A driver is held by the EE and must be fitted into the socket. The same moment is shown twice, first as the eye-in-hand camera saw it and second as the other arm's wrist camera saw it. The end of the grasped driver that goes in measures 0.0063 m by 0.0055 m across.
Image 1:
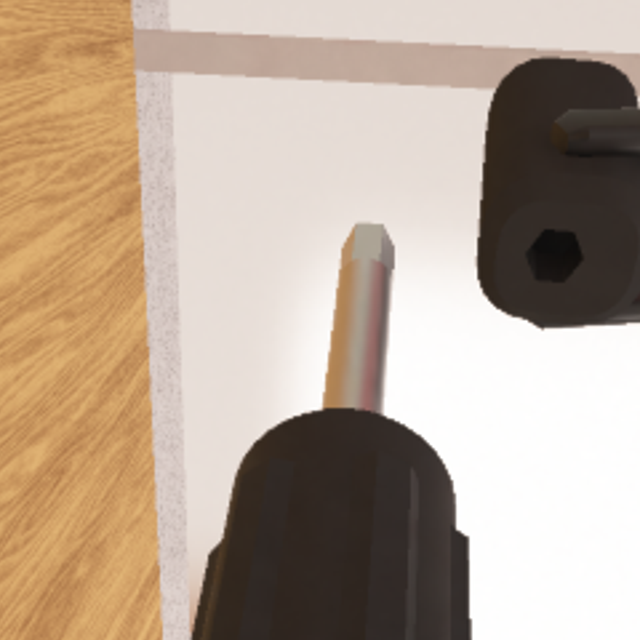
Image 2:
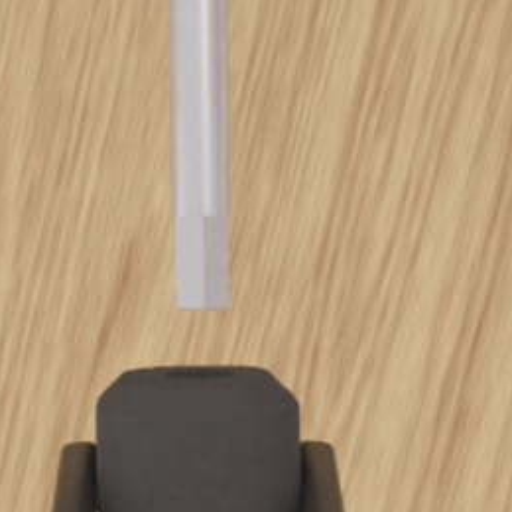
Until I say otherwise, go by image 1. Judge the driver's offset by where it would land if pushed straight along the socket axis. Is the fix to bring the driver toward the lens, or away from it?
Away from the lens, 2 mm.
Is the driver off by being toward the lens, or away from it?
Toward the lens, 2 mm.
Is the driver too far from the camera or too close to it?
Too close to the camera, by 2 mm.
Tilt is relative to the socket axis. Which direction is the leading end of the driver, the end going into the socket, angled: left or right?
left
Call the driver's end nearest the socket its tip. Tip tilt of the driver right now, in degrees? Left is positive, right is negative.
+3°
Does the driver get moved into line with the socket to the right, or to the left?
right
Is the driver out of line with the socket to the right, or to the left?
left
